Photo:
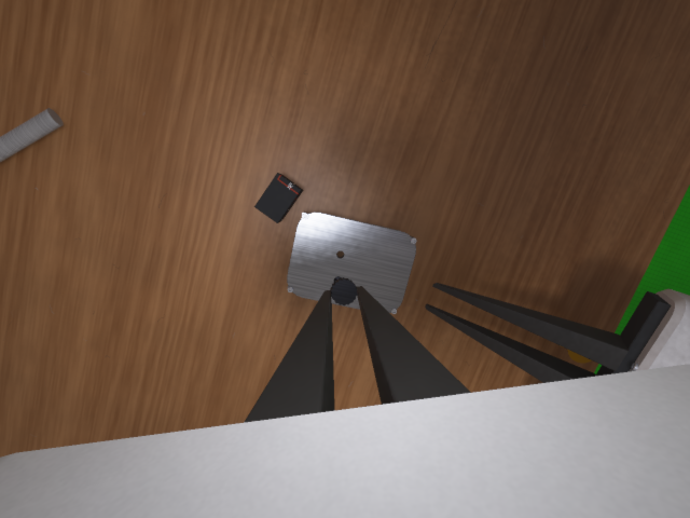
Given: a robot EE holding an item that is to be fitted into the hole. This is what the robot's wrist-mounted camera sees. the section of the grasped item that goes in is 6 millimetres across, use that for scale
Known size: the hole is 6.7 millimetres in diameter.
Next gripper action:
Tilt the item's tail end 3.9° to the left and 6.1° toward the bottom of the picture, pivoting on its tip. Shift the item 3 mm to the right and 4 mm toward the top of the picture. Then guide it straight in.
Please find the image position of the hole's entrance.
[340, 254]
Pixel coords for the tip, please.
[338, 280]
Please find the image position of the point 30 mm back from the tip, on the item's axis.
[342, 289]
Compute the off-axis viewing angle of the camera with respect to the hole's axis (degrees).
11.2°
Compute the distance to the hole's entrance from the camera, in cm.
27.5 cm
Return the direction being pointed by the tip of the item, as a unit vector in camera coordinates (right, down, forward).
[-0.11, -0.10, 0.99]
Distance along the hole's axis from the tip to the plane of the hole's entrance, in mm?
Hard to tell from nearly end-on: roughly 50 to 78 mm. A side view would settle it.
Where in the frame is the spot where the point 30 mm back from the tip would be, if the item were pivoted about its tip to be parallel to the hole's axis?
[339, 295]
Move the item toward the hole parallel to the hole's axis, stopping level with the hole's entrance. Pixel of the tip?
[336, 259]
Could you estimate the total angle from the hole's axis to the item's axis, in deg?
7.3°
